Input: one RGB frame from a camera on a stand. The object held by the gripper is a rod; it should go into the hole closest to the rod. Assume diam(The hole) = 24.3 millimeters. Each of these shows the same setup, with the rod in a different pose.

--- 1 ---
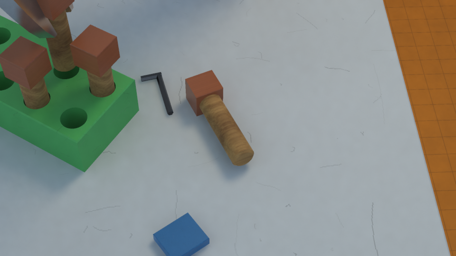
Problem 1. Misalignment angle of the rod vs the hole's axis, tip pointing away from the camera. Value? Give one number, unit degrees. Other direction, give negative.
0

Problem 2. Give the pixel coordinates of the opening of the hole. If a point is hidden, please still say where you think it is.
[66, 69]

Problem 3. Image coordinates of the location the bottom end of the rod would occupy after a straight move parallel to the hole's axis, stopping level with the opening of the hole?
[66, 68]

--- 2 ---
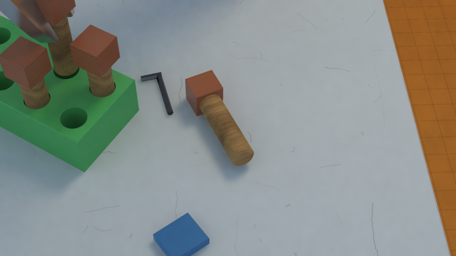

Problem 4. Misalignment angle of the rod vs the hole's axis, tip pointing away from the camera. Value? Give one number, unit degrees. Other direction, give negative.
0

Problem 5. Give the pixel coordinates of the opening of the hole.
[66, 69]

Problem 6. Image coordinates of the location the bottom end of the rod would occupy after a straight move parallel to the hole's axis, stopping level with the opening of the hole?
[66, 68]

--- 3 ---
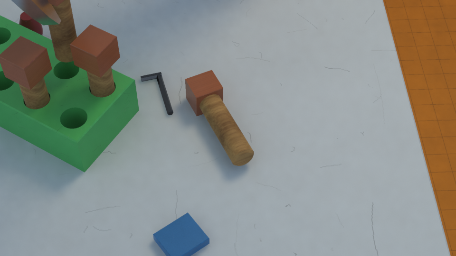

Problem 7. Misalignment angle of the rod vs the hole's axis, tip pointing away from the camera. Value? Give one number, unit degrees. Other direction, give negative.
-2

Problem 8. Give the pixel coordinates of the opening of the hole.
[66, 69]

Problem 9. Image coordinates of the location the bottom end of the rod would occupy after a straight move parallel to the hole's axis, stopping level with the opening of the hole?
[71, 71]

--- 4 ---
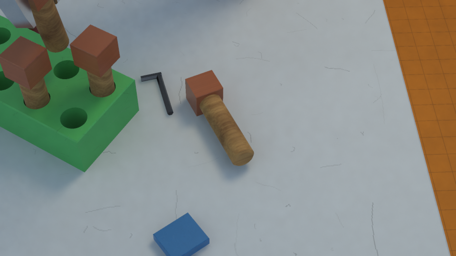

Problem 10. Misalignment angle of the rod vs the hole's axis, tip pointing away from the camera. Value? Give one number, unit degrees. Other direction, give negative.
9

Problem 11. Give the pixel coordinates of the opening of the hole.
[66, 69]

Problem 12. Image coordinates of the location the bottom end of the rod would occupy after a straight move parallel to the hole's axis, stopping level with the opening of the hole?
[63, 65]
